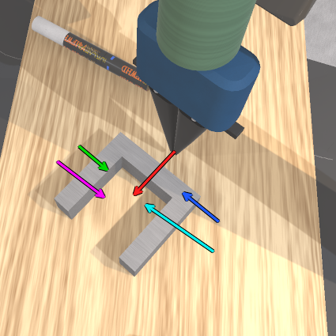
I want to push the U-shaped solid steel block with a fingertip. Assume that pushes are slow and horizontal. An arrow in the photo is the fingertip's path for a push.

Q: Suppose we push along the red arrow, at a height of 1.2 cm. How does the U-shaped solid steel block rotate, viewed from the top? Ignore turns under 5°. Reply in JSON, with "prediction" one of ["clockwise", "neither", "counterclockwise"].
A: {"prediction": "neither"}
